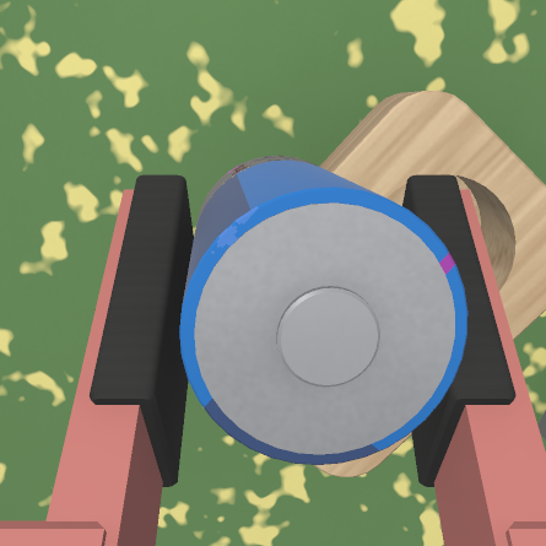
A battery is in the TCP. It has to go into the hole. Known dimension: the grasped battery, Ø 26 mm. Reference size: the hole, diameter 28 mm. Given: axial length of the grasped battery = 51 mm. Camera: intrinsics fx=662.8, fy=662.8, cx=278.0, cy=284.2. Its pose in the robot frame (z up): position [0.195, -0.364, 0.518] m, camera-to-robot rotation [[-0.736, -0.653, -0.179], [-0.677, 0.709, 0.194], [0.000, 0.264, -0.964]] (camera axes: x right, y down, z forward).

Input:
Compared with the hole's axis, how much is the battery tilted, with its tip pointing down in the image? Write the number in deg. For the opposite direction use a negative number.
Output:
1.2
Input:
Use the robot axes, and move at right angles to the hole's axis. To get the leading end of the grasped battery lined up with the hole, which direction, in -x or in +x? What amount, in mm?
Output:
-x, 25.3 mm
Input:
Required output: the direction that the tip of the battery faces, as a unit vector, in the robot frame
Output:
[0.05, 0.08, -1.00]
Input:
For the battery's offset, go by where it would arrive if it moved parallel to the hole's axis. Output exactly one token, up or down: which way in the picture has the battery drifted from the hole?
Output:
up
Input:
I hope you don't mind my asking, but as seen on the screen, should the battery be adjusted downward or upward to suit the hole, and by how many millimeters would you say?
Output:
Downward, 5.3 mm
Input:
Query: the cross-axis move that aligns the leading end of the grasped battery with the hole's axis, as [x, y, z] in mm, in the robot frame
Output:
[-25.3, -16.2, 0.0]
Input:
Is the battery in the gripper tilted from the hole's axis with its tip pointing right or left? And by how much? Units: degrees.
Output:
left, 5.3°
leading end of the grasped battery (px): (276, 237)
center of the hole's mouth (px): (438, 251)
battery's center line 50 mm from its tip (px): (327, 334)
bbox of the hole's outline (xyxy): [363, 174, 515, 323]
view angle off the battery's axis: 11.2°
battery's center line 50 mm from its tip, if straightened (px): (274, 346)
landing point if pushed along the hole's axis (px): (276, 222)
